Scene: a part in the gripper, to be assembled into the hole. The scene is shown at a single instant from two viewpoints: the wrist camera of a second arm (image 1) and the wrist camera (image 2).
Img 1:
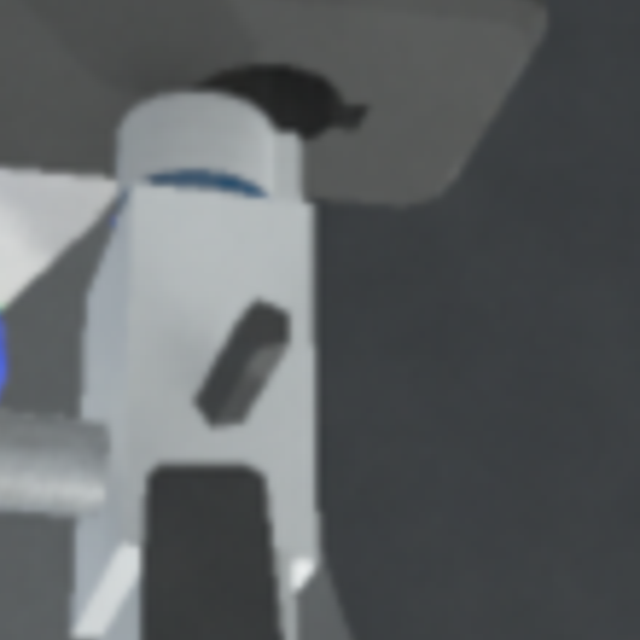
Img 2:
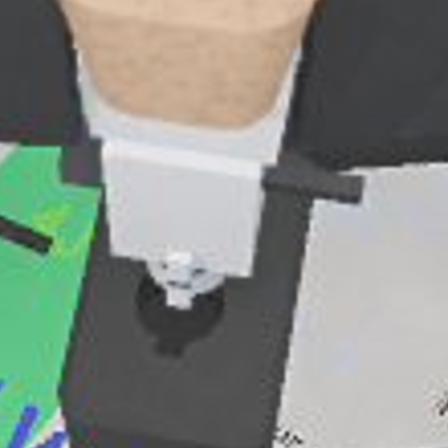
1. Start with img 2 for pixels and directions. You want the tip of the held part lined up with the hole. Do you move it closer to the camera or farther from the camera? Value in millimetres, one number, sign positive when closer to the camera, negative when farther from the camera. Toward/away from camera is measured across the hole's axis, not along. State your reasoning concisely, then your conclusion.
Img 2: tip at (189, 257), hole at (179, 301)
Img 1: tip at (196, 132), hole at (263, 108)
Let g be the gap along the axis, d the offset away from img 2's camera, and s the offset to the right in img 2
s ≈ 1.0 mm
In img 2 it looks 4.6 mm out along the axis: 0.37 g + 0.93 d - 0.01 s = 4.6
In img 1 it looks 1.2 mm out along the axis: 0.84 g - 0.05 d - 0.54 s = 1.2
Solving: g = 2.3 mm, d = 4.0 mm
So: 4.0
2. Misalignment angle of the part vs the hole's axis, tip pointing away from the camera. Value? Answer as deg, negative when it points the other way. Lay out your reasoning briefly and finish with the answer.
Tip at (189, 257)
30 mm back along its center line: (189, 106)
If it were straight, that would be at (191, 117)
The difference has a component of 11.0 px farther from the camera
At about 10.2 px/mm, that's 11.0 / 10.2 = 1.1 mm
Its rear end leans asin(1.1 / 30) = 2° that way, so its tip points closer to the camera
So: -2
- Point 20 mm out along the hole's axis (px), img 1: (278, 421)
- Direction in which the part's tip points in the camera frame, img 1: [0.02, -0.85, 0.53]
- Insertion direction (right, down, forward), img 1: [-0.02, -0.84, 0.54]
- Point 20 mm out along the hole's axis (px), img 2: (179, 220)
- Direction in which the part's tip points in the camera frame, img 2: [0.01, 0.44, 0.90]
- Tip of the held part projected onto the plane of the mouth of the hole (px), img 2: (189, 265)
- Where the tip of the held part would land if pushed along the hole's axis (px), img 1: (195, 99)
